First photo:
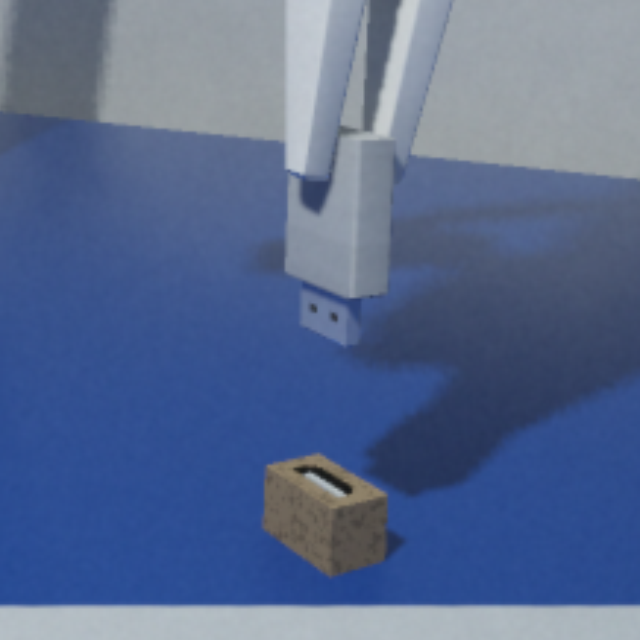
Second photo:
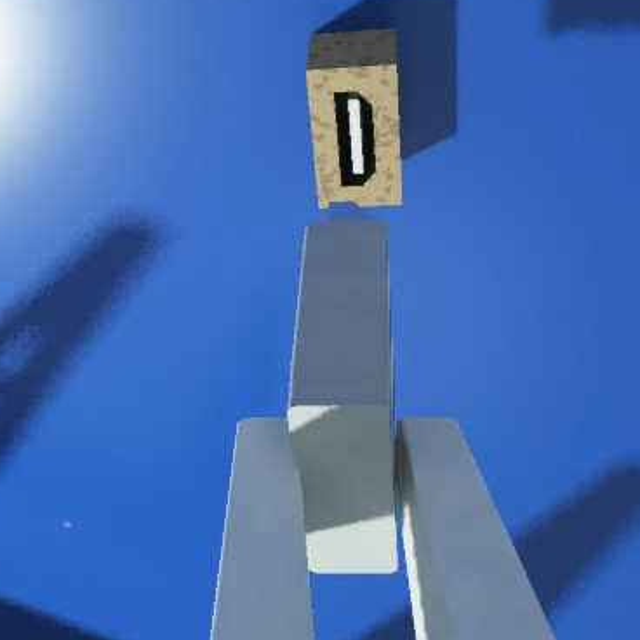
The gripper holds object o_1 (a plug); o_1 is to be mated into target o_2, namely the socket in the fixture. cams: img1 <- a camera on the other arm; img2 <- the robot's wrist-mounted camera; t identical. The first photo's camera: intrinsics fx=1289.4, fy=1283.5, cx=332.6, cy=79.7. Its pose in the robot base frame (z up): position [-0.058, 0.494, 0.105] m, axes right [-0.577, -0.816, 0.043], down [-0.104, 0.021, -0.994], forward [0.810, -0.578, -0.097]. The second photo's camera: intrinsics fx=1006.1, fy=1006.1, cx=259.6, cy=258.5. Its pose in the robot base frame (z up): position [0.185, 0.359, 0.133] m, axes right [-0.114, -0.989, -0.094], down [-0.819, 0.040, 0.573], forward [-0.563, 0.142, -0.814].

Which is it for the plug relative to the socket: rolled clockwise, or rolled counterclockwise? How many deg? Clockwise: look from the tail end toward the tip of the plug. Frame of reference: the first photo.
0 degrees

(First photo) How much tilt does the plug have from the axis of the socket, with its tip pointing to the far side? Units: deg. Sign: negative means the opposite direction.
0

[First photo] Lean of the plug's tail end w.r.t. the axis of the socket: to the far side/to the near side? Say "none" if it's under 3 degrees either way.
none

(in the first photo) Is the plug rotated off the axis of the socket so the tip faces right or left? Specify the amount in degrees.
0 degrees

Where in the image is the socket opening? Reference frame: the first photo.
(325, 479)

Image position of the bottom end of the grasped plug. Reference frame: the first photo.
(332, 334)

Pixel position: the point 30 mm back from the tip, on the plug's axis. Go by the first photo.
(340, 166)

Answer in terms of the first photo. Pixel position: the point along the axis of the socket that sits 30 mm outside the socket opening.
(332, 315)

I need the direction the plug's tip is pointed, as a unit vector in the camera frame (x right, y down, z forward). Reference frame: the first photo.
[-0.04, 0.99, 0.10]

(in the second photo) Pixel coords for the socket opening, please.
(355, 140)

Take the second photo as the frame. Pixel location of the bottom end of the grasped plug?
(353, 252)

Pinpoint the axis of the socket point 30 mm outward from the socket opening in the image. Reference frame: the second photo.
(351, 268)

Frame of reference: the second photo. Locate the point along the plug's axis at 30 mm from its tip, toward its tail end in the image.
(347, 442)

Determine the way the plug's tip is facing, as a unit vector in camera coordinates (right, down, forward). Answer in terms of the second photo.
[0.09, -0.57, 0.81]

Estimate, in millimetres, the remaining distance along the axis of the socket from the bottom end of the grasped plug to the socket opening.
26.6 mm

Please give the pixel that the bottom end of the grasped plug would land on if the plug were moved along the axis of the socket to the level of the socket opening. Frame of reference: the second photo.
(356, 140)

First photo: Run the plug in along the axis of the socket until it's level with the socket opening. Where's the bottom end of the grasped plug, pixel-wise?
(326, 479)

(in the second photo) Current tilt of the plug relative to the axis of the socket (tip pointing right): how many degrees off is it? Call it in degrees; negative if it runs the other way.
0
